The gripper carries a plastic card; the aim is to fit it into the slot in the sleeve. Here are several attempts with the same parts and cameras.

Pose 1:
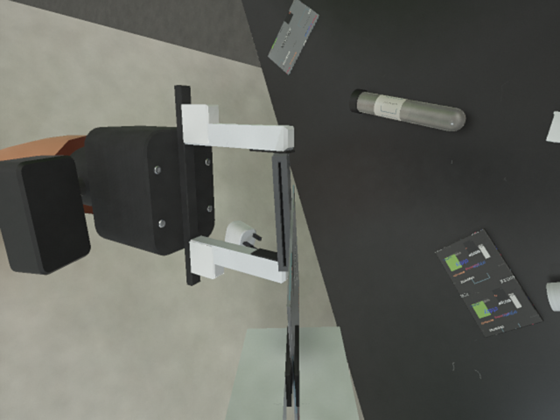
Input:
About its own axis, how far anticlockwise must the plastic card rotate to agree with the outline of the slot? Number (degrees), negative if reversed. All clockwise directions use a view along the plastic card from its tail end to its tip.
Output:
0.0
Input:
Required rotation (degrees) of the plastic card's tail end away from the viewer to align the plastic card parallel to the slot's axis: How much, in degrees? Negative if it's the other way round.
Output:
-11.8
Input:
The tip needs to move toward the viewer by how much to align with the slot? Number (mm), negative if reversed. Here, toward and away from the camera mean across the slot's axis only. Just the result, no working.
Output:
8.1
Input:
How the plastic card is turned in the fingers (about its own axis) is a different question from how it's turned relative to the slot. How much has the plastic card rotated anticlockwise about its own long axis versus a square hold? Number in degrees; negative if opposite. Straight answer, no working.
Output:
0.1
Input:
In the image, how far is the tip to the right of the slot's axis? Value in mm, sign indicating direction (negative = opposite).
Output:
7.6
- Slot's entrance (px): (282, 216)
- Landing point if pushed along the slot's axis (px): (295, 232)
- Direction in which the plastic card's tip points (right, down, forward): [0.05, -0.42, 0.91]
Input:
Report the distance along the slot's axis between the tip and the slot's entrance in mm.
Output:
Unclear when looking along the axis: probably 3 to 22 mm. A look from the side would settle it.

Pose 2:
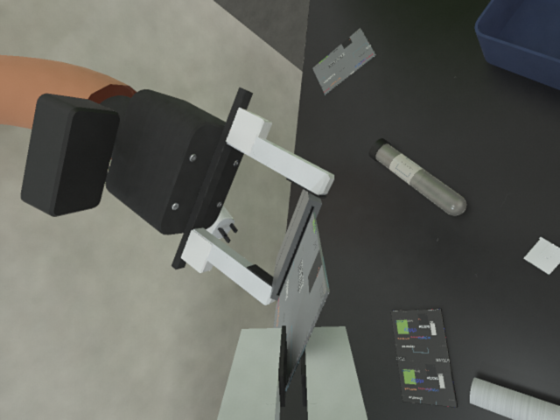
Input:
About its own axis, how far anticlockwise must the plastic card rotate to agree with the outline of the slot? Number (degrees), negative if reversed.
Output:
0.0
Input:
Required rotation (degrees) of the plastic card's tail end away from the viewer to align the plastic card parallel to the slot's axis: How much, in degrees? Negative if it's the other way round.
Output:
-0.2
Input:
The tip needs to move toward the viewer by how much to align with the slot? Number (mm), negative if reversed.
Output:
0.0
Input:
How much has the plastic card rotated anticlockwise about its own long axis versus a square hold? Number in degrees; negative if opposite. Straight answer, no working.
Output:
-23.0
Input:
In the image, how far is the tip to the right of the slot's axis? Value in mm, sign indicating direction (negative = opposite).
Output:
-0.1
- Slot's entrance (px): (295, 252)
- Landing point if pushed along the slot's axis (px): (294, 252)
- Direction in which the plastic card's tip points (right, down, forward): [0.05, -0.24, 0.97]
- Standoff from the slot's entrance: 11.4 mm

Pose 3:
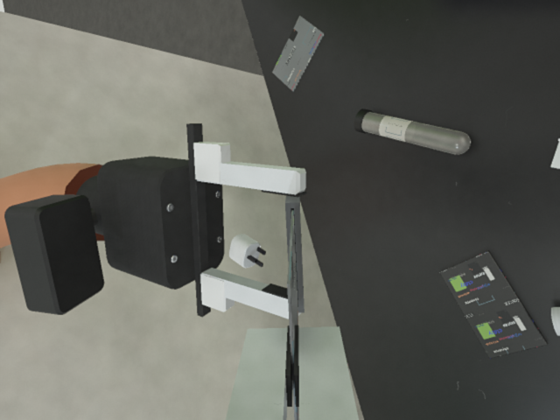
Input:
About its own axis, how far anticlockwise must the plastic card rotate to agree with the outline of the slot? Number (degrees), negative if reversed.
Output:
0.0
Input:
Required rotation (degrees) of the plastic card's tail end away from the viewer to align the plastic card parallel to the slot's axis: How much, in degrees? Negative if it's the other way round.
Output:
0.0
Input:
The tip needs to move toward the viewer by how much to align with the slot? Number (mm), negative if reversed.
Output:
0.0
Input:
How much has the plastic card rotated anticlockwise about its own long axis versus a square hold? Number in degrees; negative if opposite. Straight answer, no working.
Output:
0.0
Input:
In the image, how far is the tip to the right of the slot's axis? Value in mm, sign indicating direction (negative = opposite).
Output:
0.0
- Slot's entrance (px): (295, 259)
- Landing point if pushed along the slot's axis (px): (295, 259)
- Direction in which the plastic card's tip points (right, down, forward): [0.05, -0.23, 0.97]
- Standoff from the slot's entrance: 2.9 mm
